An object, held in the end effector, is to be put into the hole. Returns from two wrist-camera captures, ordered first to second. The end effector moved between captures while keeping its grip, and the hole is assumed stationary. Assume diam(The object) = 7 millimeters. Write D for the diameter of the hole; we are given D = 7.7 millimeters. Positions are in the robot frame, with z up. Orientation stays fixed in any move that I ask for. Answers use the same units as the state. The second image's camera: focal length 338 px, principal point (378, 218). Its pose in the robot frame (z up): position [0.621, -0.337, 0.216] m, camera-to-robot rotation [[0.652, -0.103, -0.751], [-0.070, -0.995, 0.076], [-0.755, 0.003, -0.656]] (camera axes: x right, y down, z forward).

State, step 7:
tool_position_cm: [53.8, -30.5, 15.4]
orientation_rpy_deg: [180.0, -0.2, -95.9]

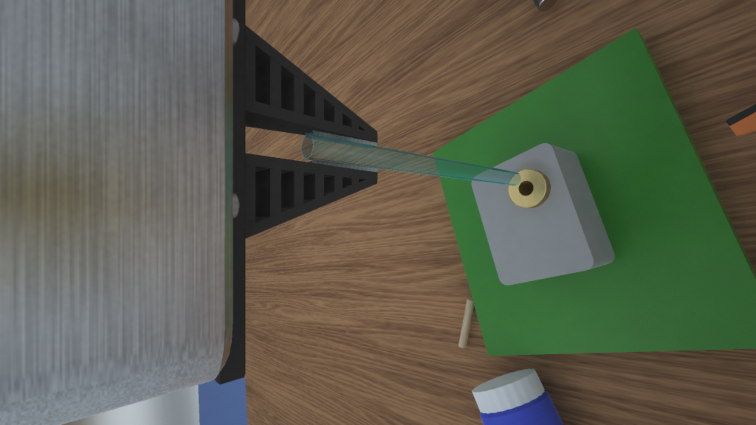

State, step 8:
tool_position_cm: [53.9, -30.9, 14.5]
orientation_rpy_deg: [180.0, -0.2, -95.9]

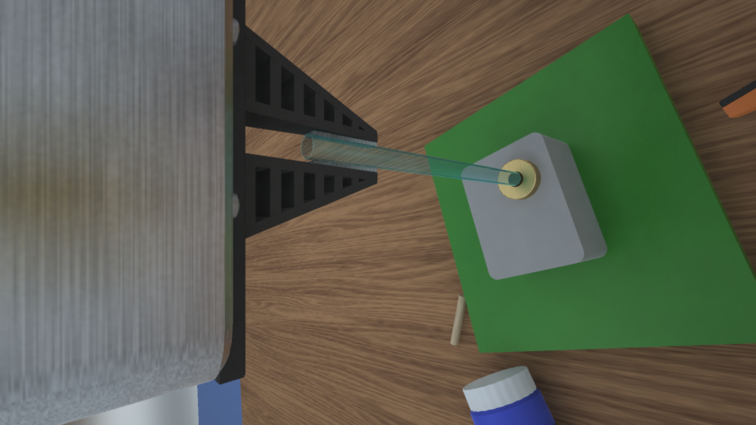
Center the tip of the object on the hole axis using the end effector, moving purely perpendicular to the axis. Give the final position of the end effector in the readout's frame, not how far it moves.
[53.9, -30.9, 14.5]
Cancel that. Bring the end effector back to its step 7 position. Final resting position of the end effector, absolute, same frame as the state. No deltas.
[53.8, -30.5, 15.4]
